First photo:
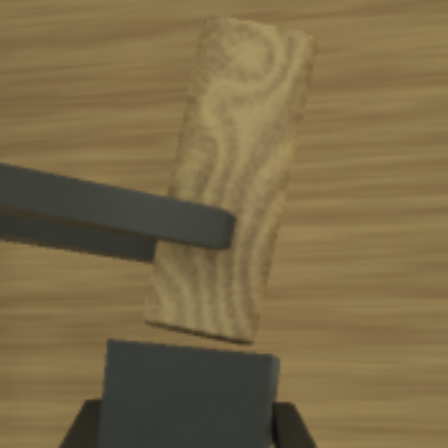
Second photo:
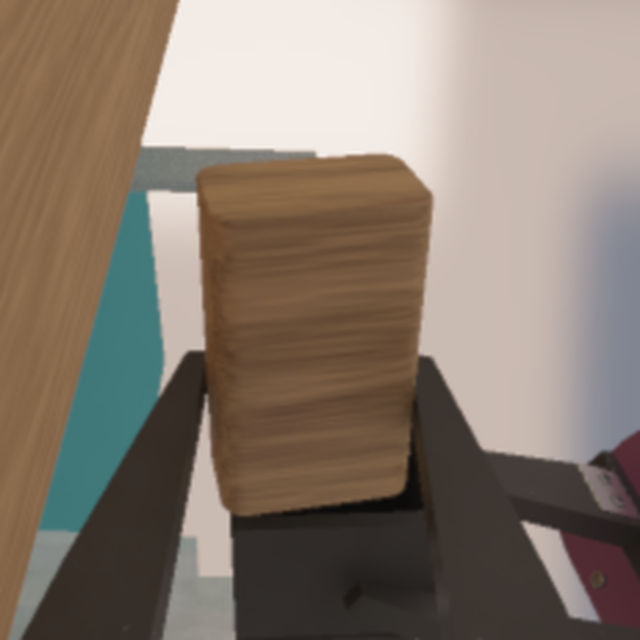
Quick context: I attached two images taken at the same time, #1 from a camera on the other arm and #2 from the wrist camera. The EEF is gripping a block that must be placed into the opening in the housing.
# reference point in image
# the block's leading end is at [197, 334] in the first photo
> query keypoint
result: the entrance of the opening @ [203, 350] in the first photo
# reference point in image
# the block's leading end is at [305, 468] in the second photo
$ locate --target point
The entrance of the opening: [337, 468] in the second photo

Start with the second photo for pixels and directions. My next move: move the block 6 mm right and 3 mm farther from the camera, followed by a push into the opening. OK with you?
Not yet. Tilt the block's tail end 6° closer to the camera, pivoting on its leading end. Twist it 9° clockwise, as seen from its tail end. Then make that move, and push it straight in.
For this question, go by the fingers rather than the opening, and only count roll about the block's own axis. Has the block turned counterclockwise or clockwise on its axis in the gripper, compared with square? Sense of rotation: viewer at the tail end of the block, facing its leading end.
Counterclockwise
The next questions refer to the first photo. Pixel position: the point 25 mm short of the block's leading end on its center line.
[220, 220]
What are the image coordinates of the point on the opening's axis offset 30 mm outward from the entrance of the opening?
[218, 205]
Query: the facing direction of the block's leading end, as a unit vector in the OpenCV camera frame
[-0.20, 0.98, 0.05]
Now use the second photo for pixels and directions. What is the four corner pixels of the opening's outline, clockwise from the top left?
[245, 430], [417, 425], [437, 510], [247, 517]
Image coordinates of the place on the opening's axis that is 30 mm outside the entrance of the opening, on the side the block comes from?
[344, 355]
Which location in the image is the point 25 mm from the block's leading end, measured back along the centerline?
[308, 363]
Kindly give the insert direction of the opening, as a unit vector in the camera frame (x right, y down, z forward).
[0.00, 0.77, 0.63]
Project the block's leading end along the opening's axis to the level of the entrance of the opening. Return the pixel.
[305, 479]
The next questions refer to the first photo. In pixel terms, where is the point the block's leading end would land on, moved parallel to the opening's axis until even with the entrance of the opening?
[195, 349]
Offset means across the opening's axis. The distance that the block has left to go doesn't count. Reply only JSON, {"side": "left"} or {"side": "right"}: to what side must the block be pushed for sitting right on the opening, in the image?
{"side": "right"}
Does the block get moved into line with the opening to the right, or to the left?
right
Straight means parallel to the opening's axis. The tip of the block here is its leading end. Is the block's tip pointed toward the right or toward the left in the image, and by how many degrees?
Toward the left, 6°
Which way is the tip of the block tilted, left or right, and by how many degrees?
Left, 6 degrees
